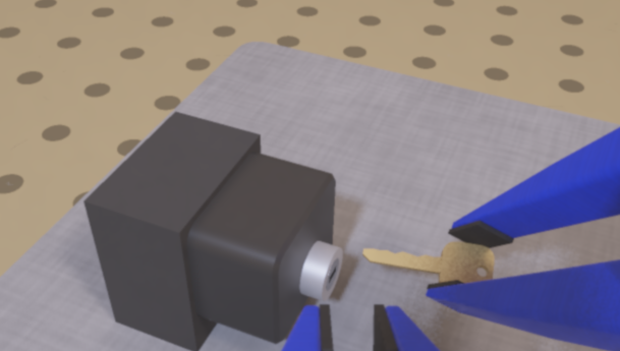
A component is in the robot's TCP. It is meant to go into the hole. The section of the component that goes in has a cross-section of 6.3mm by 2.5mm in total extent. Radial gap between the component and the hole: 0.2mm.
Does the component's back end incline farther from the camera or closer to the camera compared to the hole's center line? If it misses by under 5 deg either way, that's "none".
farther
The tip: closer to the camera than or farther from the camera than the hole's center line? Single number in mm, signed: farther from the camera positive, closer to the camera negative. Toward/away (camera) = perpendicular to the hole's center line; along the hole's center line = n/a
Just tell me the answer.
+3.4
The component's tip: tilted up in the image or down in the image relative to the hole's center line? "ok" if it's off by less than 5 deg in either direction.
down
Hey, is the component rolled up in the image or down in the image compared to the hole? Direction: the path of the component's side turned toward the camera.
down
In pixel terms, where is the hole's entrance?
(332, 274)
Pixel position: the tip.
(363, 251)
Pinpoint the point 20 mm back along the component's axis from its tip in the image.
(418, 261)
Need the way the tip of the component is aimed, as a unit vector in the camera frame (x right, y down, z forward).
[-0.98, -0.16, 0.07]
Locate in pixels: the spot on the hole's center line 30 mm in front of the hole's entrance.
(413, 300)
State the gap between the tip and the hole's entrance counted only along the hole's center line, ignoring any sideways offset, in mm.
7.5
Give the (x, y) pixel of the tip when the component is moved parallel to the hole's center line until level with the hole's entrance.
(343, 245)
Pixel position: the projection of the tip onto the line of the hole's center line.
(352, 280)
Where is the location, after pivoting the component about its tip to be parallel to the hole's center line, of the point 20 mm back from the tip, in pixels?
(416, 268)
